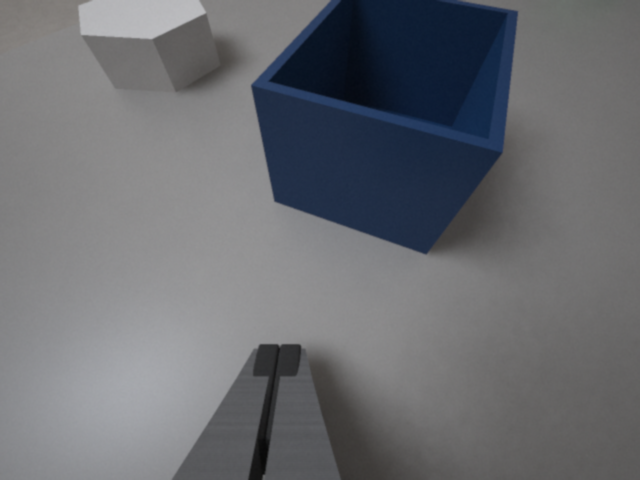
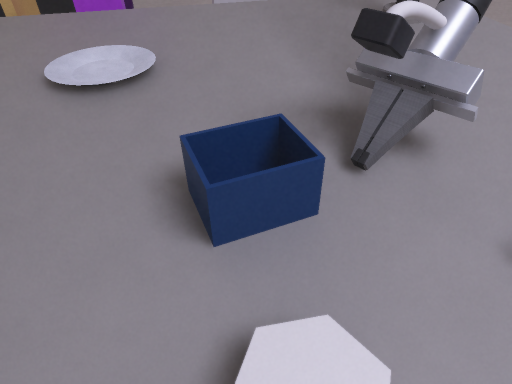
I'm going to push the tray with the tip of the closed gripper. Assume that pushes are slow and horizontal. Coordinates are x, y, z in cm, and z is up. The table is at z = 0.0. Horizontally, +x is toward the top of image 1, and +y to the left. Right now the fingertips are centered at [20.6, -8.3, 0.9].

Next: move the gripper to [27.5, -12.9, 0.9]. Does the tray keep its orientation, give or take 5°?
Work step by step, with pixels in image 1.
The push goes from [281, 360] to [390, 200].
In image 1, it goes mostly up.
The center of mass is at [384, 123]. Projected to the push's height, it's at [377, 149].
The push's line passes right of the center of mass.
Pushing up, right of the center of mass, turns it counterclockwise.
Answer: No.
